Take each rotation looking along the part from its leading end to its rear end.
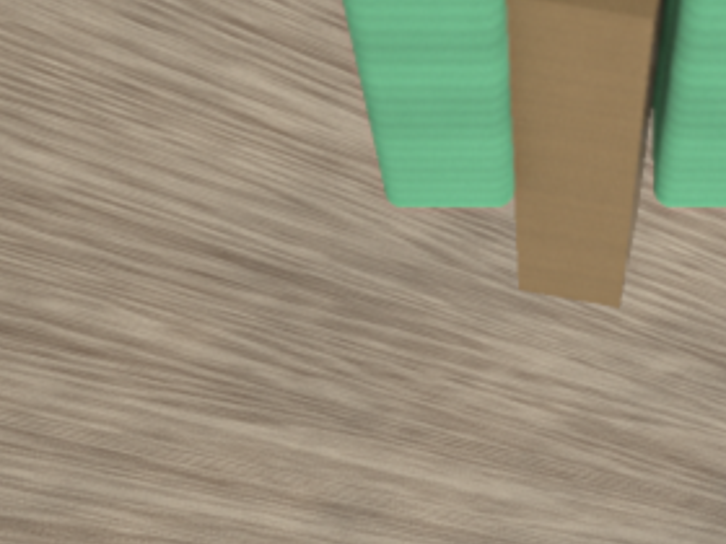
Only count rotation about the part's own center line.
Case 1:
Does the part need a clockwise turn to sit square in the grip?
Yes
